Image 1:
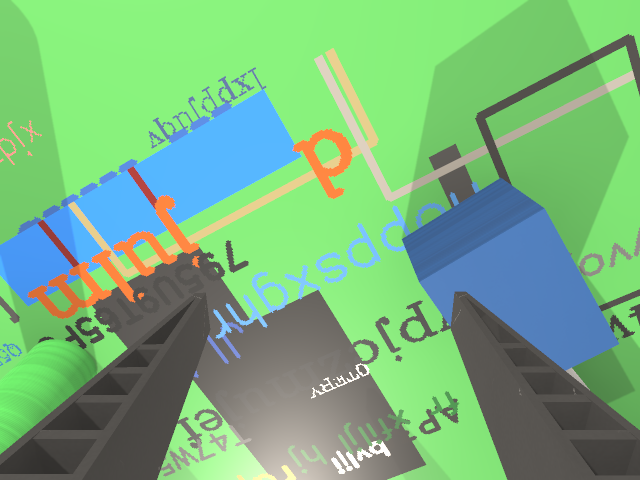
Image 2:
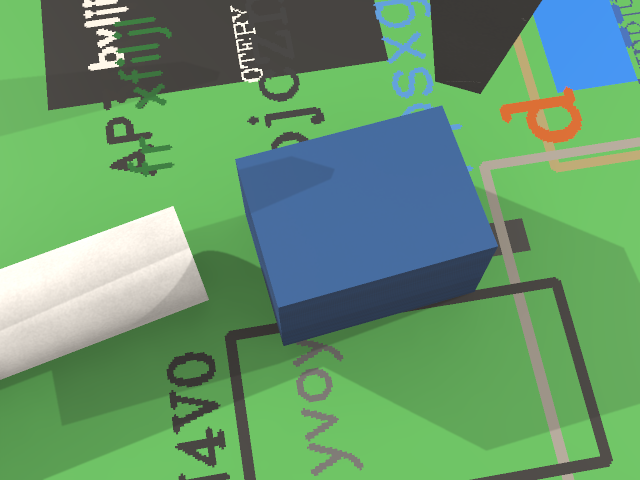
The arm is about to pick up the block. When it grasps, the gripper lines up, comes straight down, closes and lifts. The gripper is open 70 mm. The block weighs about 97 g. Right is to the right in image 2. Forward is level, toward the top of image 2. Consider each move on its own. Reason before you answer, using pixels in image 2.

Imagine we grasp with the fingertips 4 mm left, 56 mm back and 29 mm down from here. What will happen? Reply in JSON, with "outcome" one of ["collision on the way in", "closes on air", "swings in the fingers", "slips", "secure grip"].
Open fingertips: (441, 317) and (503, 101)
Their height above the table: 33 mm
Way in: clear.
The fingers overlap it by 6 mm from their tips.
They meet a corner or a slope.
That's too steep for friction to hold.
Answer: {"outcome": "slips"}

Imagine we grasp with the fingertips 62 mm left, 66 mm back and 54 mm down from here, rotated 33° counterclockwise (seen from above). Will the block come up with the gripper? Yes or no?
Open fingertips: (245, 167) and (300, 377)
Their height above the table: 8 mm
Way in: clear.
The fingers overlap it by 30 mm from their tips.
Width at the pads: 45 mm
Once gripped, the pads press on it head-on.
Weight: about 97 g
Center of mass: (360, 228), 29 mm horizontally from the middle of where it's gripped
The pads can hold that.
Answer: Yes

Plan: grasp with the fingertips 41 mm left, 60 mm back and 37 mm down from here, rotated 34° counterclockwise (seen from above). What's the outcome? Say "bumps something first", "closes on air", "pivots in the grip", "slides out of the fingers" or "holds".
Open fingertips: (309, 125) and (378, 341)
Their height above the table: 25 mm
Way in: clear.
The fingers overlap it by 14 mm from their tips.
Width at the pads: 44 mm
Once gripped, the pads press on it head-on.
Weight: about 97 g
Center of mass: (360, 228), 6 mm horizontally from the middle of where it's gripped
The pads can hold that.
Answer: holds

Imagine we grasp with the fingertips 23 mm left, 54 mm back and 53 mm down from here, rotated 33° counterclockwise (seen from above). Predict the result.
Open fingertips: (367, 131) and (433, 334)
Their height above the table: 9 mm
Way in: clear.
The fingers overlap it by 29 mm from their tips.
Width at the pads: 45 mm
Once gripped, the pads press on it head-on.
Weight: about 97 g
Center of mass: (360, 228), 13 mm horizontally from the middle of where it's gripped
The pads can hold that.
Answer: It's held firmly, and lifts cleanly.

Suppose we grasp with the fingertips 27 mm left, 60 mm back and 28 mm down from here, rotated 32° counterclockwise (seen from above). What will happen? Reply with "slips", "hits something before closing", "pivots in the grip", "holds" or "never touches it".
Open fingertips: (363, 108) and (429, 333)
Their height above the table: 34 mm
Way in: clear.
The fingers overlap it by 4 mm from their tips.
Width at the pads: 44 mm
Once gripped, the pads press on it head-on.
Weight: about 97 g
Center of mass: (360, 228), 8 mm horizontally from the middle of where it's gripped
The pads can hold that.
Answer: holds
